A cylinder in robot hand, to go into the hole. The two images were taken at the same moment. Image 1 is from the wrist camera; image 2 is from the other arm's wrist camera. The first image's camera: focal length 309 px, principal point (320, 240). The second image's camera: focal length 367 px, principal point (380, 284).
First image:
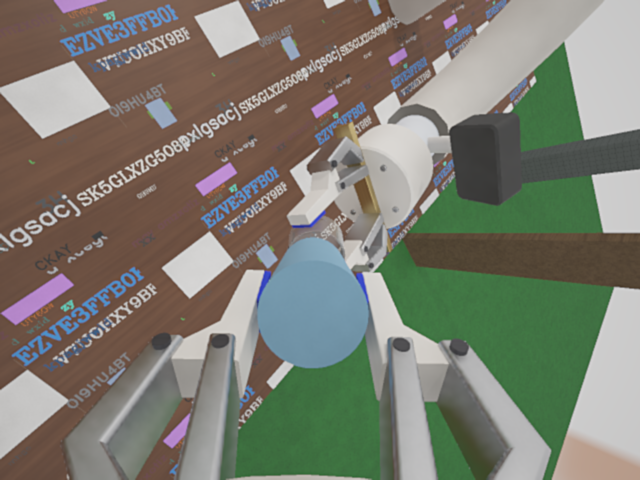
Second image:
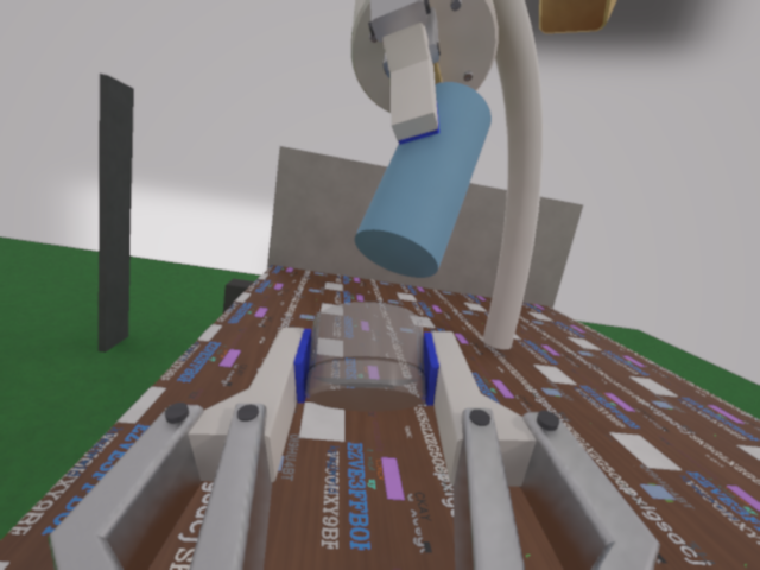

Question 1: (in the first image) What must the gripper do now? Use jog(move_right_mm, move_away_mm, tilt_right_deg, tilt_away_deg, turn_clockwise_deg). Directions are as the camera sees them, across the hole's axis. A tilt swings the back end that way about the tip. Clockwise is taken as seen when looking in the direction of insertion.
jog(1.6, 9.0, 0, 22, 0)

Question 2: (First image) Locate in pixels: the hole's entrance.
(315, 257)

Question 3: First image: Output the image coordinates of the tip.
(312, 268)

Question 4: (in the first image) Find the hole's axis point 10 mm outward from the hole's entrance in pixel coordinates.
(315, 266)

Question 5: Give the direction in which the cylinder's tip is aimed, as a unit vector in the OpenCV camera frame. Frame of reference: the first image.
[-0.02, -0.10, 0.99]

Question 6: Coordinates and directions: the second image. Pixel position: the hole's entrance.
(368, 325)

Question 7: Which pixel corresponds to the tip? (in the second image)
(395, 255)

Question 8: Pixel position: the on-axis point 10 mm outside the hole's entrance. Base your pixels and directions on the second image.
(369, 297)

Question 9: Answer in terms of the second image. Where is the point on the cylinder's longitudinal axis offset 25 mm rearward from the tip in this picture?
(418, 199)

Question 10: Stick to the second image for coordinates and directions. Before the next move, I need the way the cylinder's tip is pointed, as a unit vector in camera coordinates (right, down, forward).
[-0.36, 0.87, -0.33]

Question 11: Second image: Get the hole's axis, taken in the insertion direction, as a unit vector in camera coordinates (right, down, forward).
[-0.01, 0.88, -0.48]

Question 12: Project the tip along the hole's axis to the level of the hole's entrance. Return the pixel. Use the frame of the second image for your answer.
(396, 323)

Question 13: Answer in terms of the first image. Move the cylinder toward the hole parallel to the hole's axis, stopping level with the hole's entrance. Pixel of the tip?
(313, 243)

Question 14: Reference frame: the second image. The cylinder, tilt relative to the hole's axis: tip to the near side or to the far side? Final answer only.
Far side

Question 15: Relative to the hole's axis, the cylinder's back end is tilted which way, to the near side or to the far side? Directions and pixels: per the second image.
Near side

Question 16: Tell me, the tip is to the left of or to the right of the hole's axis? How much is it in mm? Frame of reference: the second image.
9.0 mm right

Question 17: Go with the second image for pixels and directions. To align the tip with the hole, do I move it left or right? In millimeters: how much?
9.0 mm left

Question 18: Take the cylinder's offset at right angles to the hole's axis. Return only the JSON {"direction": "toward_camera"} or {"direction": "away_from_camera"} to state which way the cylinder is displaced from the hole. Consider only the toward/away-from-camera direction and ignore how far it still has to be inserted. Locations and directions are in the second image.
{"direction": "toward_camera"}

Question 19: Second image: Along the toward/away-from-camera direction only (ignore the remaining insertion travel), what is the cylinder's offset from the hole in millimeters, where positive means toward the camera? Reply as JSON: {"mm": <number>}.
{"mm": 1.6}
